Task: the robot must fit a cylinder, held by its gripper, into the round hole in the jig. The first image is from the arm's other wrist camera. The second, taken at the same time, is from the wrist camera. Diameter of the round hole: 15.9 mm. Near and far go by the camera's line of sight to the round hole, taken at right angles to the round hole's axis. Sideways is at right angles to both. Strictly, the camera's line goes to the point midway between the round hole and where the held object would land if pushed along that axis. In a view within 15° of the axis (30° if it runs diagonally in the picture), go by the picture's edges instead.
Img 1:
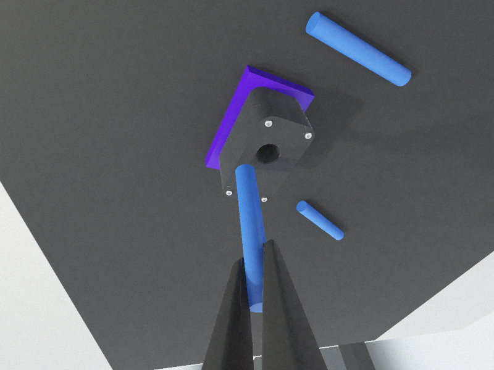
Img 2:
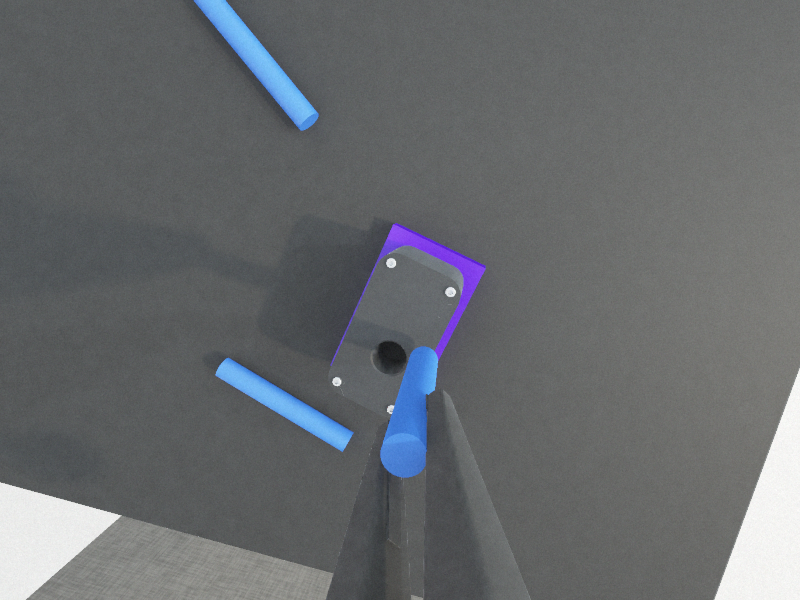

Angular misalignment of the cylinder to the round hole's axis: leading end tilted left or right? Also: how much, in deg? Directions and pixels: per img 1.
3.8° right
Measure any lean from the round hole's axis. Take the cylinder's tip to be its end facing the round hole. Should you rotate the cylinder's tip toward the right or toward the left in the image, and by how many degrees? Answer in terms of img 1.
Toward the left, 3.8°
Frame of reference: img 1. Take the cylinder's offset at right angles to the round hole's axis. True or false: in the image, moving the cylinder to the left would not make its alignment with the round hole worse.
False
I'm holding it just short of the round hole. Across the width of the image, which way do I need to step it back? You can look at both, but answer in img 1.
To the right.
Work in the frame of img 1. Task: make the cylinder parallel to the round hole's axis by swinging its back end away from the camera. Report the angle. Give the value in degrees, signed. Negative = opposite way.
-1.4
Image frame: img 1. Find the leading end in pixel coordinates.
(245,171)
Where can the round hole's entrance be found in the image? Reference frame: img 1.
(268,154)
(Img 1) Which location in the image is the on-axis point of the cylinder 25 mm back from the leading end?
(249,202)
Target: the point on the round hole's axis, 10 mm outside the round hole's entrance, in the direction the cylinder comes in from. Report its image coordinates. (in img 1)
(271,164)
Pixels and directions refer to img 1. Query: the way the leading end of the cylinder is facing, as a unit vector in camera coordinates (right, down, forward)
[-0.10, -0.74, 0.66]
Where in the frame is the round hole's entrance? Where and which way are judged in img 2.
(389,358)
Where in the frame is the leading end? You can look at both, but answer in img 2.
(423,360)
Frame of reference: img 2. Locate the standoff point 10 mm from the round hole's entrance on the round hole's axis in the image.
(384,365)
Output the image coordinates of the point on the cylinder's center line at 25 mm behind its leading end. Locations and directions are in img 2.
(419,379)
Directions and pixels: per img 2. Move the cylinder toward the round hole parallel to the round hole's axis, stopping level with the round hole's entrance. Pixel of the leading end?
(426,353)
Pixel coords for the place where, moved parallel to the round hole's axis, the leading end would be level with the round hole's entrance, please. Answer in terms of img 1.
(242,160)
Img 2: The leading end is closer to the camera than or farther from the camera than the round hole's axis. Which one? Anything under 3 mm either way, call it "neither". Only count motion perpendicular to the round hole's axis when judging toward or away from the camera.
closer
